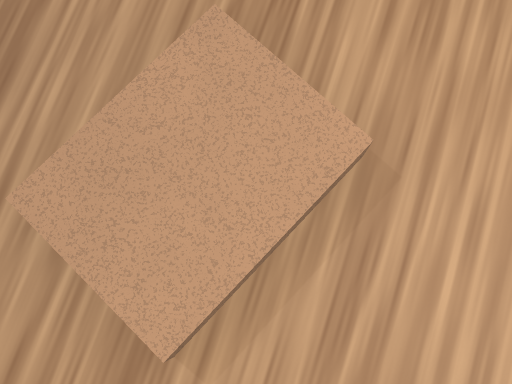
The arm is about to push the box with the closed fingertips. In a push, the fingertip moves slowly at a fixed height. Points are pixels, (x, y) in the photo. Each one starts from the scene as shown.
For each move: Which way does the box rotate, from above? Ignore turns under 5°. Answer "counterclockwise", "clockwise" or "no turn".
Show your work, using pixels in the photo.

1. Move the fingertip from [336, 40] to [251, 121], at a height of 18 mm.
Center of mass: [194, 176]
Looking along the push, its line passes 1 mm left of the center of mass.
That leaves almost no lever to turn it.
Answer: no turn

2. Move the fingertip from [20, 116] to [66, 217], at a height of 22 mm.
Center of mass: [194, 176]
Looking along the push, its line passes 60 mm right of the center of mass.
Pushing on the right turns it counterclockwise.
Answer: counterclockwise

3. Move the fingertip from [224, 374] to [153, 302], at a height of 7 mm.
Center of mass: [194, 176]
Looking along the push, its line passes 55 mm left of the center of mass.
Pushing on the left turns it clockwise.
Answer: clockwise

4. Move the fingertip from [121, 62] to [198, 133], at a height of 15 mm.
Center of mass: [194, 176]
Looking along the push, its line passes 16 mm left of the center of mass.
Pushing on the left turns it clockwise.
Answer: clockwise

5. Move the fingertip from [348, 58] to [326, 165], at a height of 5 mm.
Center of mass: [194, 176]
Looking along the push, its line passes 61 mm left of the center of mass.
Pushing on the left turns it clockwise.
Answer: clockwise

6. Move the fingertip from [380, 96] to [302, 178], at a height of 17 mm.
Center of mass: [194, 176]
Looking along the push, its line passes 38 mm left of the center of mass.
Pushing on the left turns it clockwise.
Answer: clockwise
